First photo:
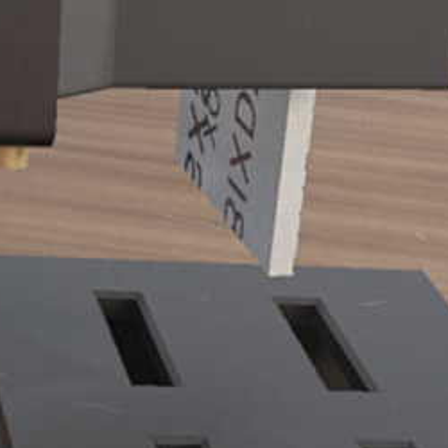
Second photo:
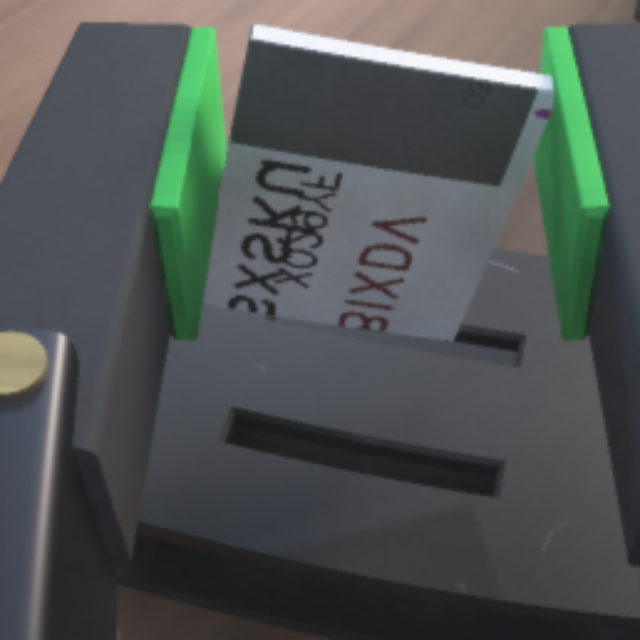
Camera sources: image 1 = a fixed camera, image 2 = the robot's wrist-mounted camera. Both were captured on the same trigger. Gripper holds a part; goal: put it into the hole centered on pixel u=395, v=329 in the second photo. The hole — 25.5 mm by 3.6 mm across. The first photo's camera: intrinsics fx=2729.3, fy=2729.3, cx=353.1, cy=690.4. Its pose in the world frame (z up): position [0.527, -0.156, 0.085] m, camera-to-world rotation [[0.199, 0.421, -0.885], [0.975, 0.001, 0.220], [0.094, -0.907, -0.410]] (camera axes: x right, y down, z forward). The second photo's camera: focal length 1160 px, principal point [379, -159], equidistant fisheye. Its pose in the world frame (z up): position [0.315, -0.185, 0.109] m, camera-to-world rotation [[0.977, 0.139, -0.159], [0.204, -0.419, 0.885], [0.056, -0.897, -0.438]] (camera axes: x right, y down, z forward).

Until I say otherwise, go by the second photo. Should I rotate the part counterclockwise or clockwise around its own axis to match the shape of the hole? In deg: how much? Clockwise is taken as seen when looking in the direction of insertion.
Clockwise, 12°
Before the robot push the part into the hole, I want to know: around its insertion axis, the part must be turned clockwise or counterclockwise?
Clockwise
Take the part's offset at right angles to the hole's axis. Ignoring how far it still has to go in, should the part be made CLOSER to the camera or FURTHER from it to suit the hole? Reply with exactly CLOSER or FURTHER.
FURTHER
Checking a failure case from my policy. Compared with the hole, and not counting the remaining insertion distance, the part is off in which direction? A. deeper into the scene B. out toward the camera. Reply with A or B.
B
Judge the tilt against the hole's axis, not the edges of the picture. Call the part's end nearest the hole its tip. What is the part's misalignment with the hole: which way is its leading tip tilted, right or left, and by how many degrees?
Left, 9 degrees
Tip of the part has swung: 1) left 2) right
1
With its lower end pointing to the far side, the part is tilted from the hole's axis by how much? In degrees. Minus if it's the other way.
2
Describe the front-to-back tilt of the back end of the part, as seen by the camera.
Leaning toward the camera
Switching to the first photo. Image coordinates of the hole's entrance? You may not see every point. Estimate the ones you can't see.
[322, 341]
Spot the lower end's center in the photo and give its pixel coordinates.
[231, 215]
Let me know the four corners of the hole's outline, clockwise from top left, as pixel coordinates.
[276, 297], [315, 299], [373, 390], [330, 389]
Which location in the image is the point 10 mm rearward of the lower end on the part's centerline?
[242, 106]
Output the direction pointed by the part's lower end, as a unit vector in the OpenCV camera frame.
[-0.13, 0.83, 0.55]
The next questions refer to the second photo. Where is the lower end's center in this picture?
[326, 316]
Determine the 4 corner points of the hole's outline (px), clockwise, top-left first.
[279, 292], [520, 337], [516, 363], [270, 317]
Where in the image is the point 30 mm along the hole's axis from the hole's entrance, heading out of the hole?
[418, 107]
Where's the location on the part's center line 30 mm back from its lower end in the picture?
[401, 78]
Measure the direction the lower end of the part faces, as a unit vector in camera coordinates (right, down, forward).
[-0.22, 0.86, 0.46]
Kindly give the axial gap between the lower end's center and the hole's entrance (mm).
9 mm
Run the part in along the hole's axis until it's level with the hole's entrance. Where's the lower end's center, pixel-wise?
[324, 375]
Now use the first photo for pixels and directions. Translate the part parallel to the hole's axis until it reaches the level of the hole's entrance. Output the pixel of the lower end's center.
[223, 319]
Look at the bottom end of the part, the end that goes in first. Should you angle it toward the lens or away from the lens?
toward
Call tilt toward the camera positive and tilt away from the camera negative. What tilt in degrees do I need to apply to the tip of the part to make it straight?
+9°
